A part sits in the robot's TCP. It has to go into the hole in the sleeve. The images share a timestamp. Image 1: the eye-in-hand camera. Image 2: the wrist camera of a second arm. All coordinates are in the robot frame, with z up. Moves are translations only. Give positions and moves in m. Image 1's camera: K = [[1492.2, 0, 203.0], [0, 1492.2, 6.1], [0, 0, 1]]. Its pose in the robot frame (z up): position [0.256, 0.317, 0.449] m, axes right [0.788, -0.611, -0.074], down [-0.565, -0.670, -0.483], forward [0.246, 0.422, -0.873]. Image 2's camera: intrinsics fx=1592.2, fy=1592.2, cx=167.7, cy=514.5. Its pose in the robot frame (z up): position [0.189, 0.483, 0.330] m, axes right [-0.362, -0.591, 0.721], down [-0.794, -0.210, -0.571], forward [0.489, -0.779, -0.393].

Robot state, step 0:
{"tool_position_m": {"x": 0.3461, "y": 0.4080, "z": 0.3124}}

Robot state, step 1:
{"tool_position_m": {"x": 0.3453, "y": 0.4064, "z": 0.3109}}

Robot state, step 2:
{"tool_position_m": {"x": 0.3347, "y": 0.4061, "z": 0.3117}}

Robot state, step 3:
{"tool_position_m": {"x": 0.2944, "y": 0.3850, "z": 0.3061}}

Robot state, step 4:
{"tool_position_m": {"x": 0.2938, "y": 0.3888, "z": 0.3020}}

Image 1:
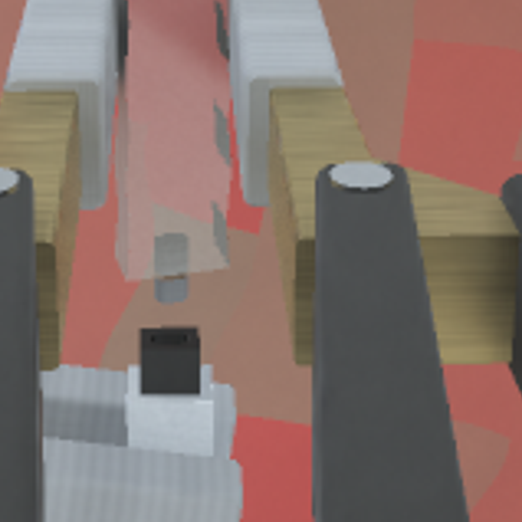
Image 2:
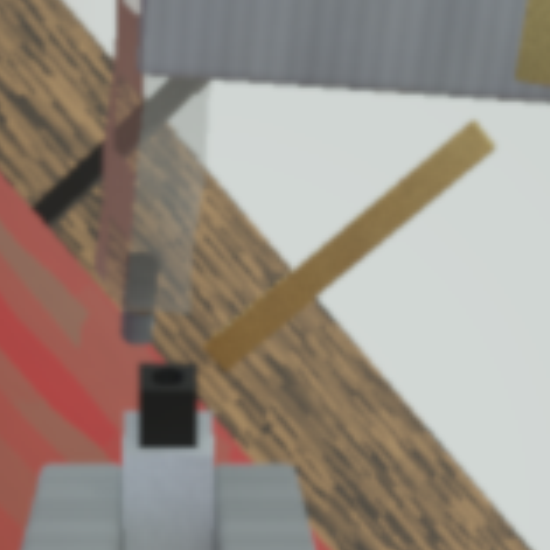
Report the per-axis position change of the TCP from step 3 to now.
{"x": -0.0006, "y": 0.0038, "z": -0.0041}
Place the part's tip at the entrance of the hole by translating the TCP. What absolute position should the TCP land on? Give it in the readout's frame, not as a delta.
{"x": 0.2906, "y": 0.3851, "z": 0.3016}
